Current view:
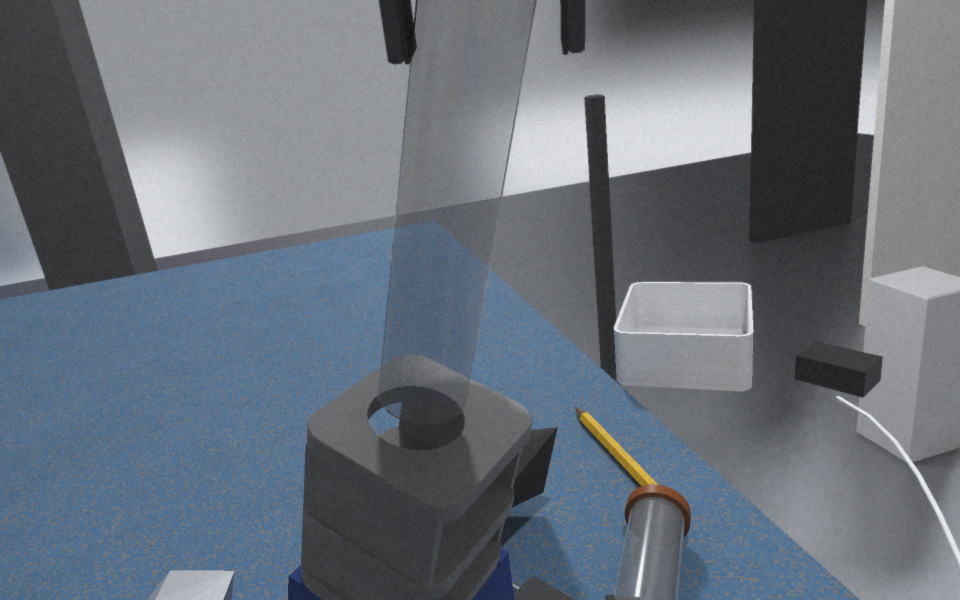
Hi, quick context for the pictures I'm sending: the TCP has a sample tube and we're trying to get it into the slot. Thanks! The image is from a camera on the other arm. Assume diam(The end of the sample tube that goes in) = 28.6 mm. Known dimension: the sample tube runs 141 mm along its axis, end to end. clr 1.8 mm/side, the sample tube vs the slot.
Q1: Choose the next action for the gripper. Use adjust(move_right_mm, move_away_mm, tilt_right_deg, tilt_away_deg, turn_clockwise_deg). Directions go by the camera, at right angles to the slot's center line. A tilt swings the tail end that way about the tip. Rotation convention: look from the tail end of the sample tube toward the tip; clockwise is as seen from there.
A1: adjust(-1.0, -0.7, 0, 0, 0)

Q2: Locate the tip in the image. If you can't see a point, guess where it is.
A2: (422, 398)

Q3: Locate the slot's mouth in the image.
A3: (416, 416)

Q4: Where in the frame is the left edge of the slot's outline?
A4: (367, 409)

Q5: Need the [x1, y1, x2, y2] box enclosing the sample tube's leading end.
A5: [382, 374, 461, 424]

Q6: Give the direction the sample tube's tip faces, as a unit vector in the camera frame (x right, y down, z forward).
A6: [-0.15, 0.86, 0.49]

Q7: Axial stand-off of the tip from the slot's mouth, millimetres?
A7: 7.1 mm

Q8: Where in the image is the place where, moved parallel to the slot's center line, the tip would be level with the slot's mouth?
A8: (419, 415)
